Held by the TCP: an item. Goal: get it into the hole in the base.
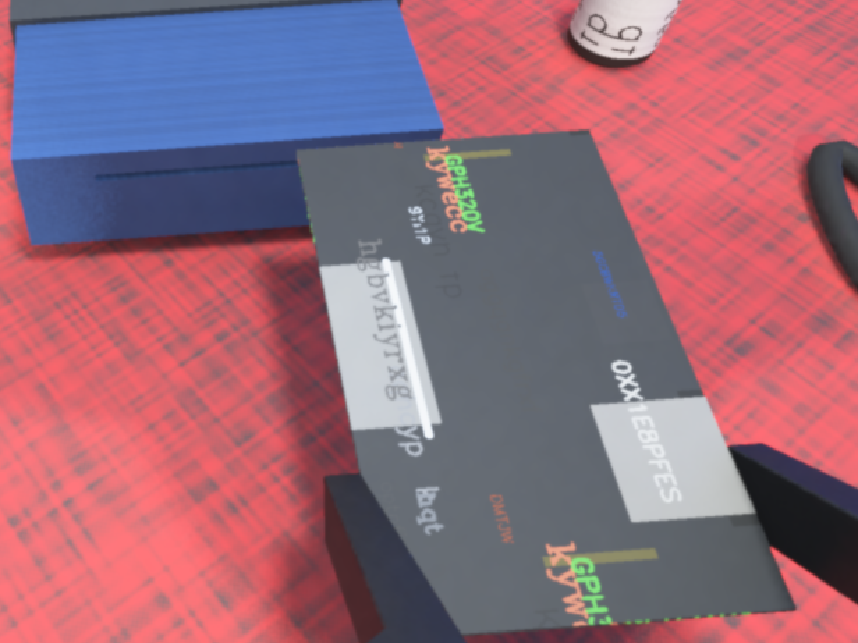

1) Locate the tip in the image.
[442, 140]

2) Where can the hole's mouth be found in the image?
[230, 168]

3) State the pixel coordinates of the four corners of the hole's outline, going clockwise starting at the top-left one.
[98, 174], [363, 155], [362, 162], [98, 181]

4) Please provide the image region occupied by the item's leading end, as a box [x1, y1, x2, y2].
[303, 128, 581, 152]

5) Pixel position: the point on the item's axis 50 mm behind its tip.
[518, 383]

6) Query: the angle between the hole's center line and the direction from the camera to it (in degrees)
46 degrees

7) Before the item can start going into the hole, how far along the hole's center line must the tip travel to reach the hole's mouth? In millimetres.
9.3 mm

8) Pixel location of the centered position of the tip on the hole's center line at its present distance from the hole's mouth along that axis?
[236, 202]

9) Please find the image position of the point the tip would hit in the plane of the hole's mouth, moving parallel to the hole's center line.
[429, 106]

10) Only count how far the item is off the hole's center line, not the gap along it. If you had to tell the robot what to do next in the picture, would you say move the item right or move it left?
I'd say move it left.

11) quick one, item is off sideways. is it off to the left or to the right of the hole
to the right

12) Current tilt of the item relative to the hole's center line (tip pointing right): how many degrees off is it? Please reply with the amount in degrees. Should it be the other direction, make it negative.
+1

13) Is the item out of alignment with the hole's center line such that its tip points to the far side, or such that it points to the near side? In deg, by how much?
near side, 4 degrees

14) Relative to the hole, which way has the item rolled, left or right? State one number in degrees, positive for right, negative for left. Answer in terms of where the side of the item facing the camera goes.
0

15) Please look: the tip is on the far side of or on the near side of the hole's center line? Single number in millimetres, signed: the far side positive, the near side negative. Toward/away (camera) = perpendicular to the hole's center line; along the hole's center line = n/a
-0.6

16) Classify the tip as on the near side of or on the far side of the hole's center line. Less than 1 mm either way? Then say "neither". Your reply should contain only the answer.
neither
